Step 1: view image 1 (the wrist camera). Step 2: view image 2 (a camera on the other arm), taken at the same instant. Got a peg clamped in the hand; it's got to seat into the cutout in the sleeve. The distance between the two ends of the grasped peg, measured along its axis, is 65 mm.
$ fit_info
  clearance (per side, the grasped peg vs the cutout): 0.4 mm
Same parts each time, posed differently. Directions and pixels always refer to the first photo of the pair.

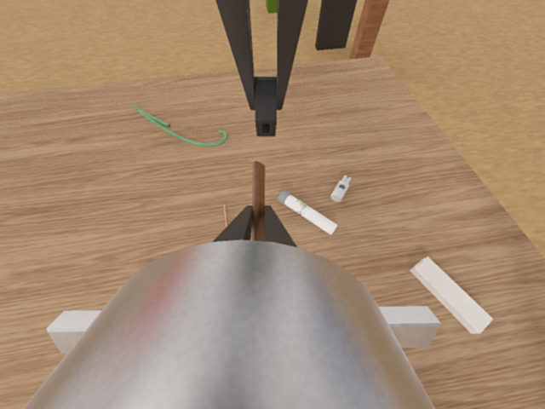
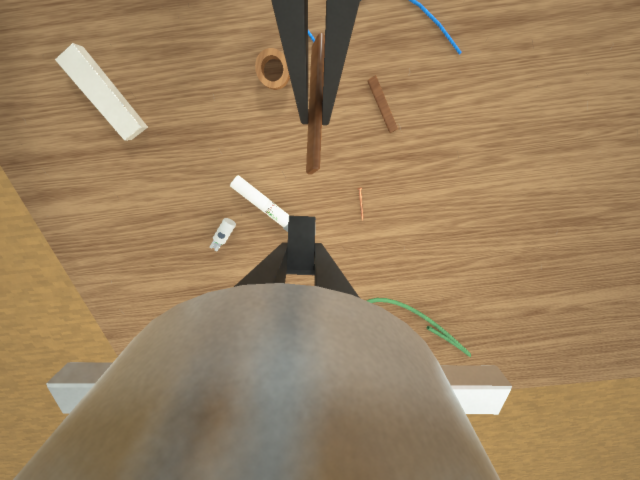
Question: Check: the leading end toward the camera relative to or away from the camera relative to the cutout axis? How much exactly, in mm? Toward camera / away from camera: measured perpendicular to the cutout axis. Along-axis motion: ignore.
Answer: Toward, 1 mm
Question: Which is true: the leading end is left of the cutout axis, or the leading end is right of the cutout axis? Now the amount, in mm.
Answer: Left, 4 mm
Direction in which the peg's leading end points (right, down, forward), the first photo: [0.01, -1.00, 0.06]
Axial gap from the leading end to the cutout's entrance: 21 mm

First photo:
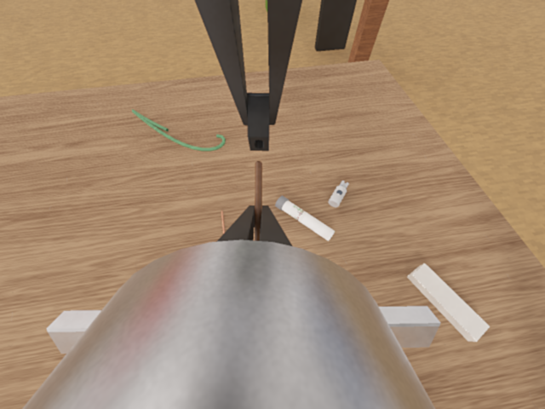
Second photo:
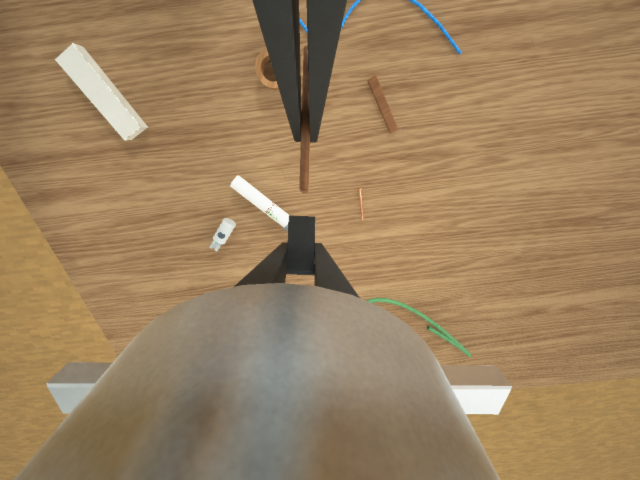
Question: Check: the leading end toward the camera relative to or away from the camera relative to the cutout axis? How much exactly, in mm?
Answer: 0 mm
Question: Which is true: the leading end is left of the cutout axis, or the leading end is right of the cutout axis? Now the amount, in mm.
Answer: 0 mm
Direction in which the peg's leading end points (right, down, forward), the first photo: [0.00, -0.99, 0.16]
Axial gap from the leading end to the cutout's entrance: 12 mm

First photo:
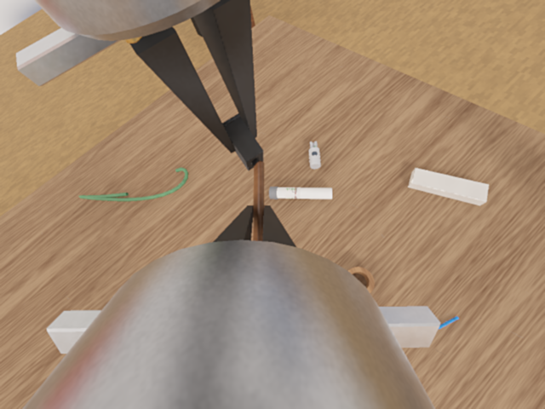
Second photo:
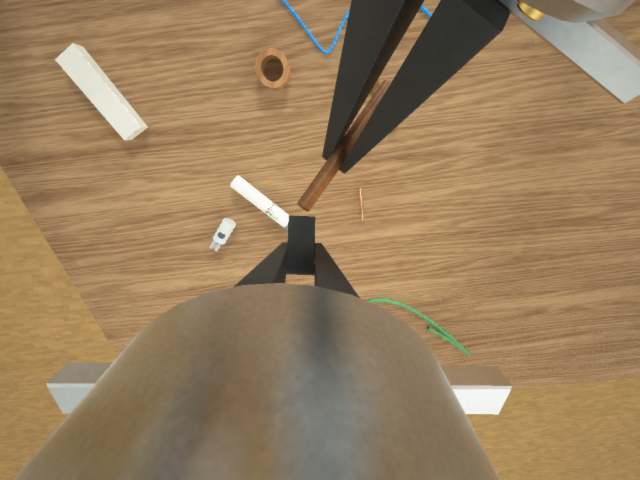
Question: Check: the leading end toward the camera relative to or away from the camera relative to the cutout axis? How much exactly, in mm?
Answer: Toward, 5 mm
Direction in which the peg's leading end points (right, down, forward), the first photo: [0.00, -0.99, 0.16]
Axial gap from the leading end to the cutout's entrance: 4 mm

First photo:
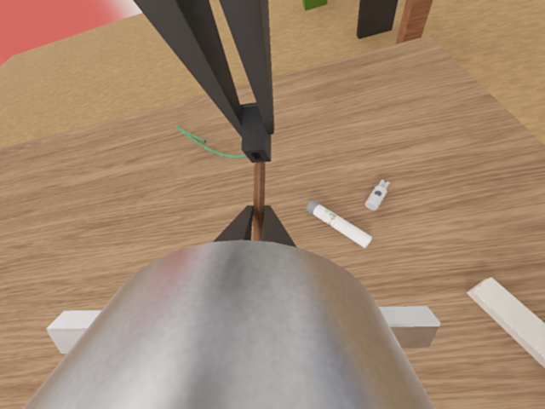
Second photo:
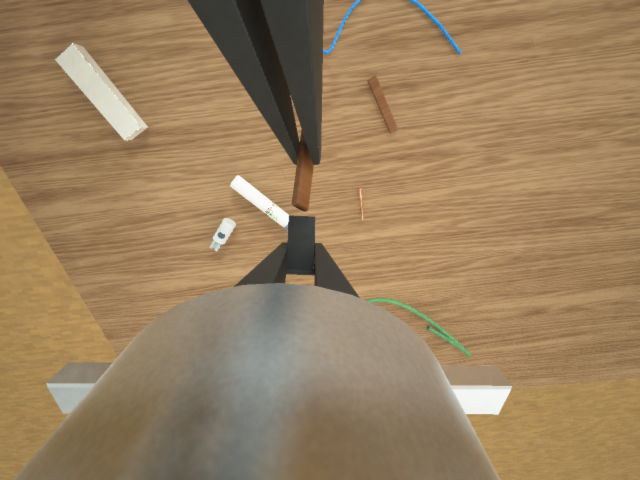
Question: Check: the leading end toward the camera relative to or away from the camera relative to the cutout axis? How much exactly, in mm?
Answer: Toward, 1 mm
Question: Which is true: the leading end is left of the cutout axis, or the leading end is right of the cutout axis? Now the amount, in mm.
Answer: Right, 1 mm
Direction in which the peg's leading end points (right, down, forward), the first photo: [0.03, -1.00, -0.08]
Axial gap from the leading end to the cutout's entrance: 4 mm

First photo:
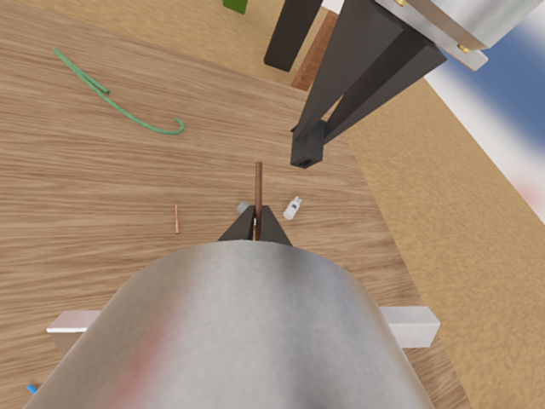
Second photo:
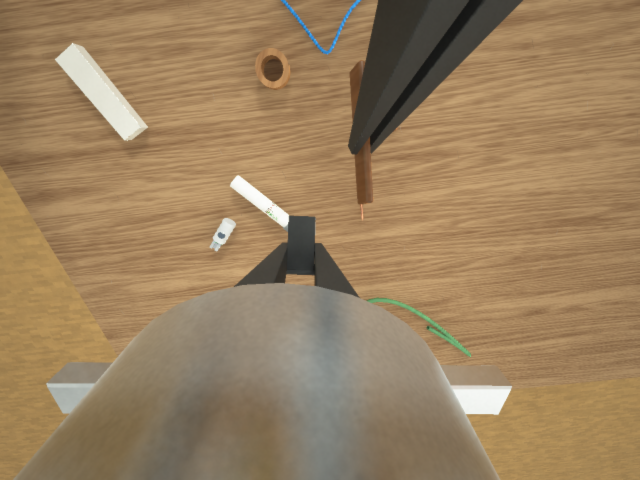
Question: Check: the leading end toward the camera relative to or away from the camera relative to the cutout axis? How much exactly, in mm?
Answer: Toward, 11 mm
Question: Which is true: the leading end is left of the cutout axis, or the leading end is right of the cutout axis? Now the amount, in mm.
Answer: Left, 28 mm
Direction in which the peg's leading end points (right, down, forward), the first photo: [0.00, -0.99, 0.16]
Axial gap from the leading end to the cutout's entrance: 8 mm
